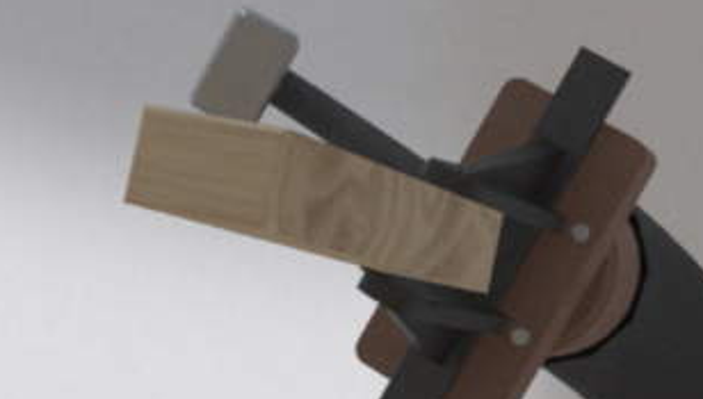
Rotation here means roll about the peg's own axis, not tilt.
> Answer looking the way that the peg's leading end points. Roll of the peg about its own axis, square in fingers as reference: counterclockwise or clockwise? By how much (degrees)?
clockwise, 19°
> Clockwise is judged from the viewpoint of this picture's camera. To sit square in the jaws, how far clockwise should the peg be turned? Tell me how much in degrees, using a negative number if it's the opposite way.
19
